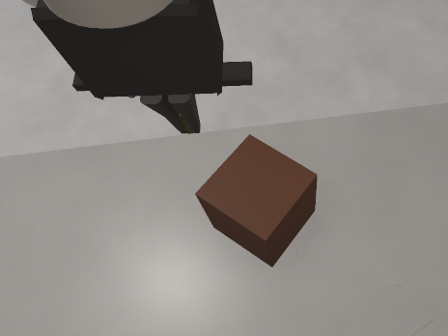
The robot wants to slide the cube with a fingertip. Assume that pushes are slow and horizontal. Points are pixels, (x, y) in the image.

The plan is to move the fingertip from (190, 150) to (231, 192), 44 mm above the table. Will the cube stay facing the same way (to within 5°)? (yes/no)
no
